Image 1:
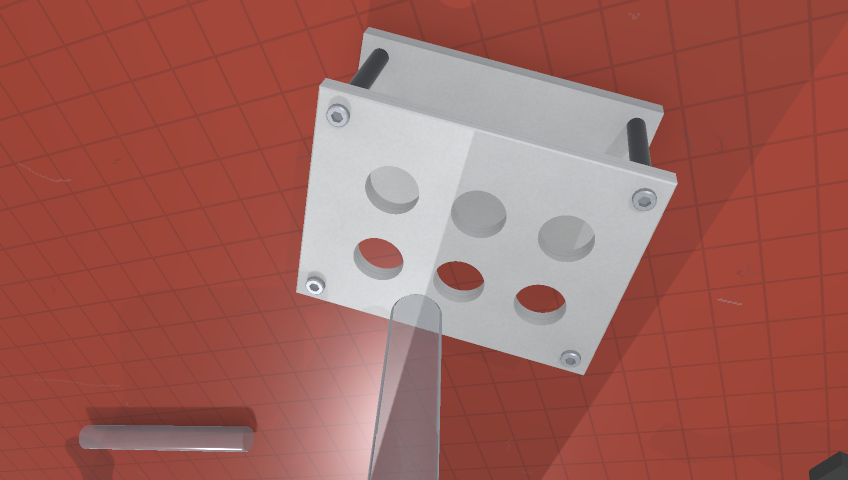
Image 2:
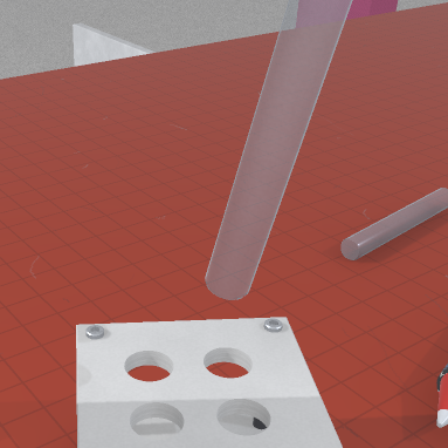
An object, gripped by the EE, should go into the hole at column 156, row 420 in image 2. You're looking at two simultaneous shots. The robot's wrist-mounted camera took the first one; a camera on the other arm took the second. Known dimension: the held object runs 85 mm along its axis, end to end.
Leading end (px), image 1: (416, 313)
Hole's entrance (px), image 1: (458, 282)
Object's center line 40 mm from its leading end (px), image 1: (405, 454)
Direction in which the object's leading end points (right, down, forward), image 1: [0.03, -0.46, 0.89]
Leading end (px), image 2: (226, 286)
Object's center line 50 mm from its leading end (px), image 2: (291, 88)
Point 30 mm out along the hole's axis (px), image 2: (159, 321)
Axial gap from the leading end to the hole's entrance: 34.2 mm
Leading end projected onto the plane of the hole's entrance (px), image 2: (216, 398)
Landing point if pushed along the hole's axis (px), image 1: (444, 225)

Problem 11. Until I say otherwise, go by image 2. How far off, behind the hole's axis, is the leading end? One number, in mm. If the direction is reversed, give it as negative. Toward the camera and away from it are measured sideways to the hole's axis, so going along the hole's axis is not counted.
9.9

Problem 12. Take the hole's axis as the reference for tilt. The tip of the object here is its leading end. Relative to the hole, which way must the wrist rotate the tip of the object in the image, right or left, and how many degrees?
Right, 10 degrees

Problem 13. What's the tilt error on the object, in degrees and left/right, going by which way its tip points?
10° left

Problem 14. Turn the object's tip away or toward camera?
toward

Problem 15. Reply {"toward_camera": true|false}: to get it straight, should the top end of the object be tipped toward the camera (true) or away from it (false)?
{"toward_camera": false}

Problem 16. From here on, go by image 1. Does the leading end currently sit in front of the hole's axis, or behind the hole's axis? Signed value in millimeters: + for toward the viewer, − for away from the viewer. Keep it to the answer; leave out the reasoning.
16.2
